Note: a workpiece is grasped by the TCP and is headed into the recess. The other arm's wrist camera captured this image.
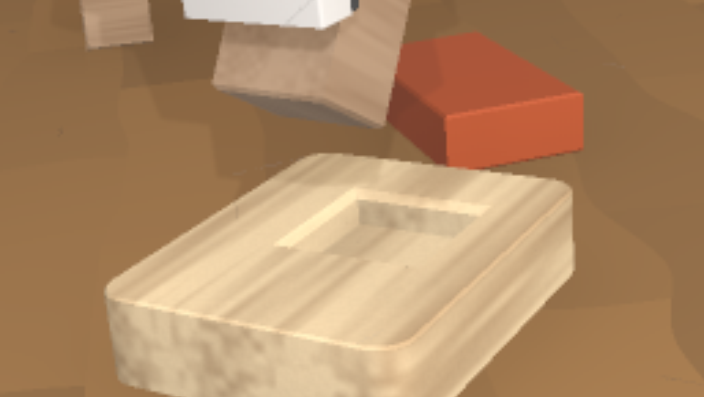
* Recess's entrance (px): x=383, y=225
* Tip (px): x=298, y=109
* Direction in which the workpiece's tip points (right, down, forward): [-0.21, 0.98, -0.06]
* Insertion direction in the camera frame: [0.09, 0.92, 0.38]
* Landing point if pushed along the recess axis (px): x=312, y=258
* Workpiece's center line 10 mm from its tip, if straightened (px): x=292, y=45
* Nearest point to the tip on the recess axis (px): x=373, y=81

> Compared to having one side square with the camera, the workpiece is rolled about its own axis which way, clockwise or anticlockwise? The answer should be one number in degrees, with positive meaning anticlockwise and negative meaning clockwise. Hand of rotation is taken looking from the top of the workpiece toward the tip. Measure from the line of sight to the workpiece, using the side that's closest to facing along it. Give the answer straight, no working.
-32

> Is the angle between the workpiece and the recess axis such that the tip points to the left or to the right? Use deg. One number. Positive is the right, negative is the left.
-17

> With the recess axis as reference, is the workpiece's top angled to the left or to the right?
Right

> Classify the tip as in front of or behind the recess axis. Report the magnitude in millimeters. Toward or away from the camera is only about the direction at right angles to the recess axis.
In front, 11.2 mm

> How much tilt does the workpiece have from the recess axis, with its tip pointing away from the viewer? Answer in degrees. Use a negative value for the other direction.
-26
